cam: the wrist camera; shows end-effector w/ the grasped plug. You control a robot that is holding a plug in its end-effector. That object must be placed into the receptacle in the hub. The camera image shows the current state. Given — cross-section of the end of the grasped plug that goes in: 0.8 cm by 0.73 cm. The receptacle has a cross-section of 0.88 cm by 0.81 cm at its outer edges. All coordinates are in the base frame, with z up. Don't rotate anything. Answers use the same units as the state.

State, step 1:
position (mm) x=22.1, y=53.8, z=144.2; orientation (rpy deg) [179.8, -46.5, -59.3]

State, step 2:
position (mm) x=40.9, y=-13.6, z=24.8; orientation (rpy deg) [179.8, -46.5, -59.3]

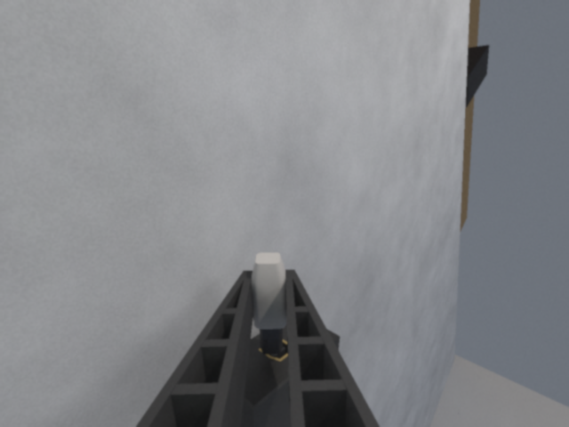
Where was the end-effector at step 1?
x=22.1, y=53.8, z=144.2
